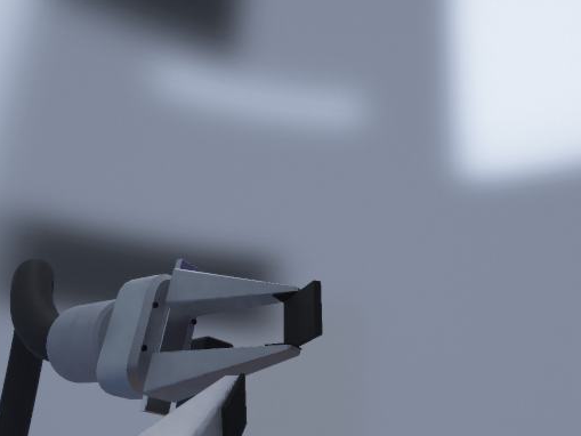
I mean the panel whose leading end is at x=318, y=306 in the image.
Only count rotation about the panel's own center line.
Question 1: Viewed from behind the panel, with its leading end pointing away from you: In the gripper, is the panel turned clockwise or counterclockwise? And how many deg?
Clockwise, 8.0°
